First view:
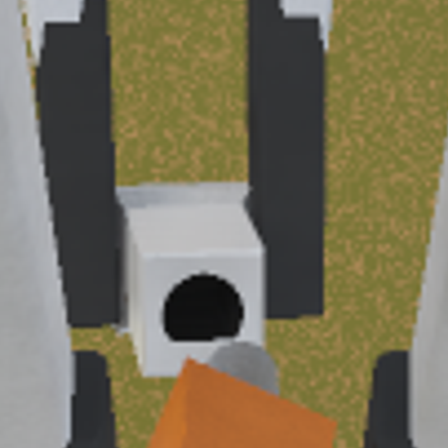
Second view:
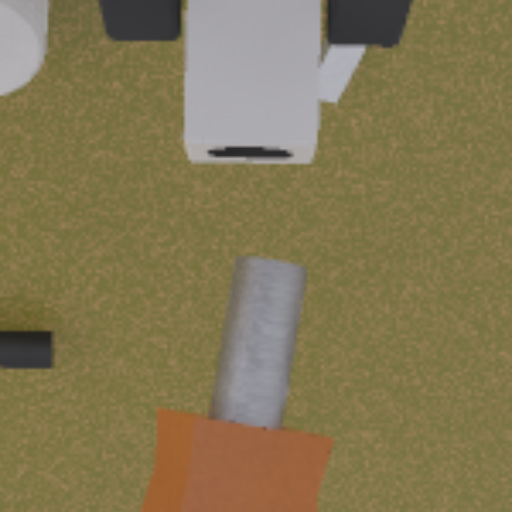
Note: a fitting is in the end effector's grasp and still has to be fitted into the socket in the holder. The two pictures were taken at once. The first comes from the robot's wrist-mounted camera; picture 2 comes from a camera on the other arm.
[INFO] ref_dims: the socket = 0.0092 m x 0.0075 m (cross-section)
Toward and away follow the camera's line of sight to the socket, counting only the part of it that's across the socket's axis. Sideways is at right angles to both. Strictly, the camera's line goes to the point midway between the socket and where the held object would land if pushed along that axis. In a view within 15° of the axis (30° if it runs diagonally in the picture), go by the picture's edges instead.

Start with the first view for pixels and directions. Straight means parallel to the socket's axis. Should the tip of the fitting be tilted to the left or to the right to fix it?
The tip should be tilted to the left.
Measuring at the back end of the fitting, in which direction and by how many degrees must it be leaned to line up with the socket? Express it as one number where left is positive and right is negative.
-8°
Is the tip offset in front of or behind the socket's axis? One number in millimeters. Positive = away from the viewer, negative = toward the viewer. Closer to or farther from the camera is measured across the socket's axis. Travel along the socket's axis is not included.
+4
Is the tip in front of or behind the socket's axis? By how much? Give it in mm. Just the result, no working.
behind, 4 mm
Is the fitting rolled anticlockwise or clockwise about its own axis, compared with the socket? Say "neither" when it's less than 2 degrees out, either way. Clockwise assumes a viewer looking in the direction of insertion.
clockwise
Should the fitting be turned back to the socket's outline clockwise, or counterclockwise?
counterclockwise
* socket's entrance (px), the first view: (202, 315)
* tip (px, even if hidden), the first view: (240, 377)
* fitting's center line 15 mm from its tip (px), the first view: (239, 429)
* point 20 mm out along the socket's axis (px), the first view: (226, 378)
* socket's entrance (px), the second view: (250, 153)
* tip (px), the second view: (271, 262)
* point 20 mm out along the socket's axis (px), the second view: (245, 341)
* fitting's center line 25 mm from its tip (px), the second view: (233, 491)
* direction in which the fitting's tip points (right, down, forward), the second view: [0.17, -0.99, 0.05]
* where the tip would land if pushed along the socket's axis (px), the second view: (274, 158)
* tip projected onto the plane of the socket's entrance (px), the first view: (226, 342)
